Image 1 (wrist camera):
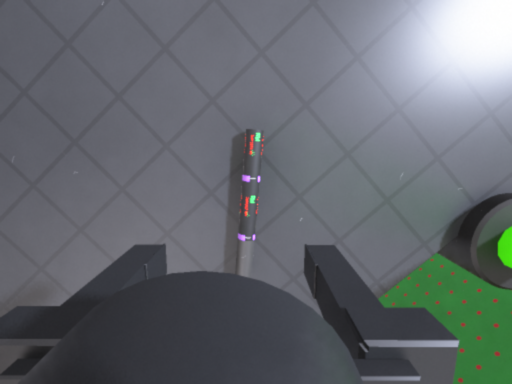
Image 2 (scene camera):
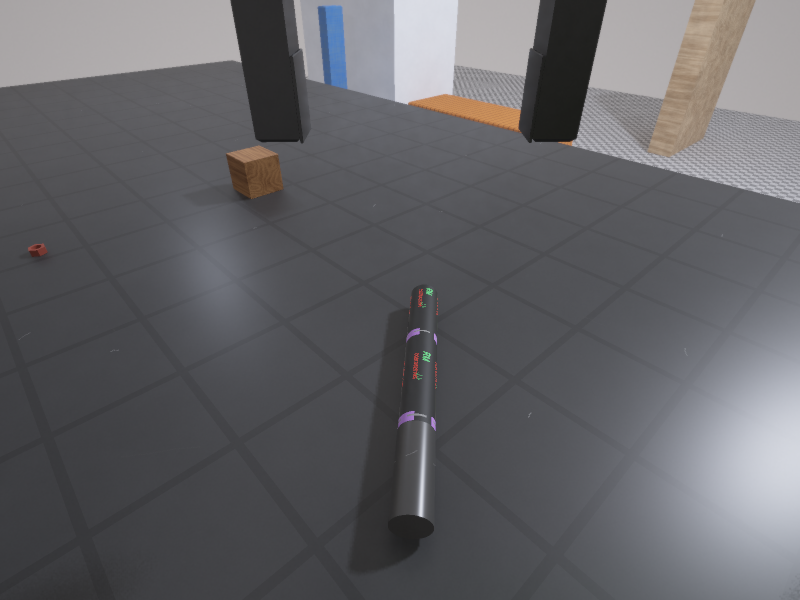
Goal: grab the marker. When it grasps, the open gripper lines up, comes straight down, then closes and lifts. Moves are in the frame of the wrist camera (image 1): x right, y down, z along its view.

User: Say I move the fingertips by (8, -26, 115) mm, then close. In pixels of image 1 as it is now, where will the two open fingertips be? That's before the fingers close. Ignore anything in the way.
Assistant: (216, 199) and (290, 200)

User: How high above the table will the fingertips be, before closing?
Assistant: 4 mm

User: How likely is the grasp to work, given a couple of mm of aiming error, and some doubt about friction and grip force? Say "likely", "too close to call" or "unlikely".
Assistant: likely

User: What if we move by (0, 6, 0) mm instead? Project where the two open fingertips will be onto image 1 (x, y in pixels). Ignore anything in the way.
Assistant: (166, 270) and (304, 271)

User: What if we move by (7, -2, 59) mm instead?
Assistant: (203, 235) and (299, 235)

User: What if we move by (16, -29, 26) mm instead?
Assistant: (206, 200) and (322, 200)

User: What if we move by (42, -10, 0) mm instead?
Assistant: (248, 238) and (386, 238)

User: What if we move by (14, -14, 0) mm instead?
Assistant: (193, 231) and (330, 231)

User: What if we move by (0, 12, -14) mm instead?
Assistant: (156, 293) and (309, 293)

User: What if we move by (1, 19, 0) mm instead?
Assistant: (169, 295) and (306, 296)

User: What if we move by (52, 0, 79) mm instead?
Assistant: (263, 233) and (350, 234)
